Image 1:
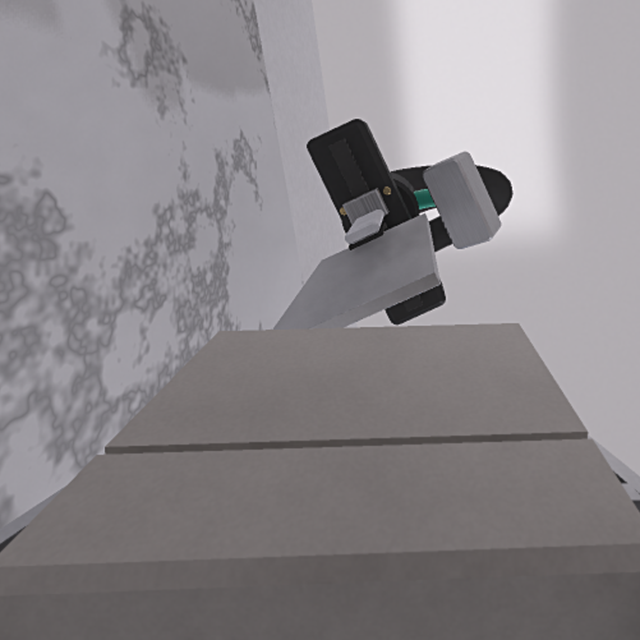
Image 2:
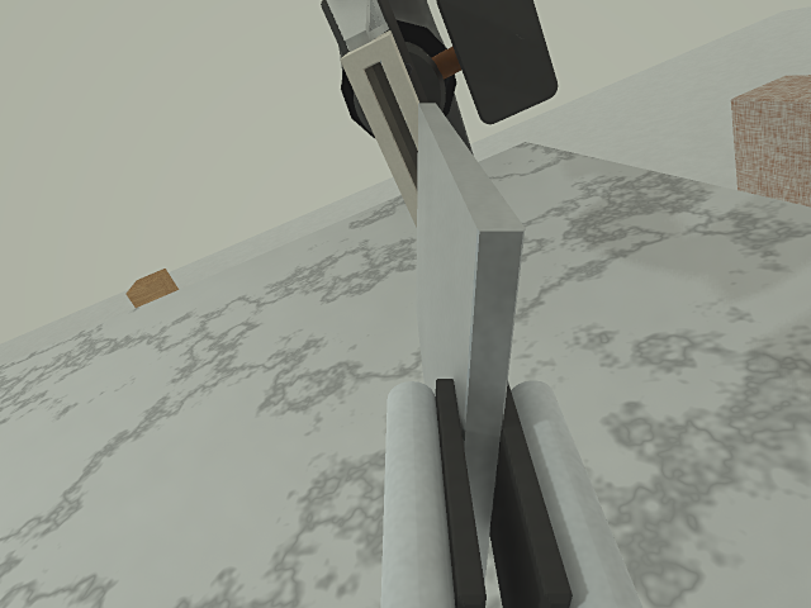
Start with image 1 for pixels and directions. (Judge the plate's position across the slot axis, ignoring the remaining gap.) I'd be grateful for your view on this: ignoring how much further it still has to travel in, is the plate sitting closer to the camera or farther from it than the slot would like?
farther
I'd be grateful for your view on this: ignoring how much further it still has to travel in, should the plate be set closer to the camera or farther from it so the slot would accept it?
closer
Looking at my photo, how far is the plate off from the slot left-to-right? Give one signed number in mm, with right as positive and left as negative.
-8.3 mm
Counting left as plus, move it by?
-8.3 mm
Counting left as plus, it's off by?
8.3 mm
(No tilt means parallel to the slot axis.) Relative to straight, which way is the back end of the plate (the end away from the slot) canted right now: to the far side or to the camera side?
Camera side
